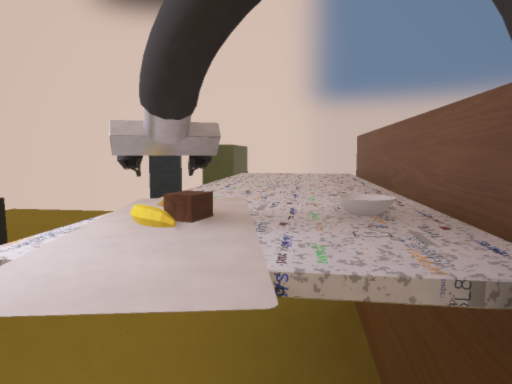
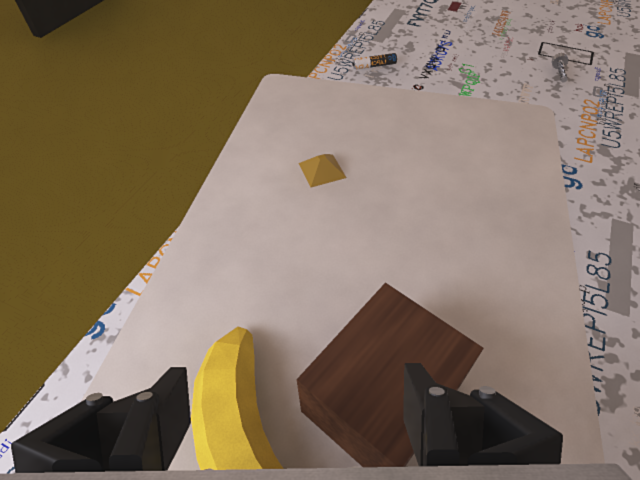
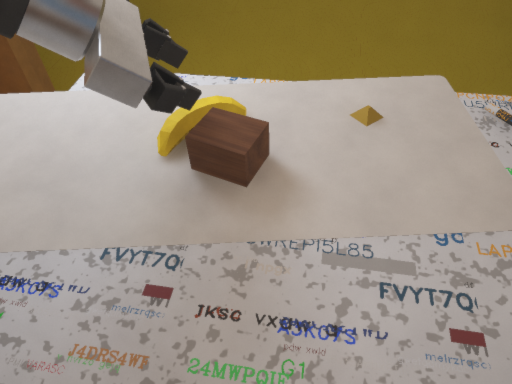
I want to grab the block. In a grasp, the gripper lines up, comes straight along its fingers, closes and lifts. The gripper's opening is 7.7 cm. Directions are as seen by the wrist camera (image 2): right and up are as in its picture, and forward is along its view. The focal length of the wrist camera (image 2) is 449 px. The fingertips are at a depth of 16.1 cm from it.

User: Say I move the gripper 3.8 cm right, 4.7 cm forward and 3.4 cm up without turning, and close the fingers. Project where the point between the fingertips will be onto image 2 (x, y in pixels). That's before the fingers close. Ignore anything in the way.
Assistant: (383, 286)

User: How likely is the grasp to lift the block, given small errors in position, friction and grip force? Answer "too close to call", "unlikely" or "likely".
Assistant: unlikely
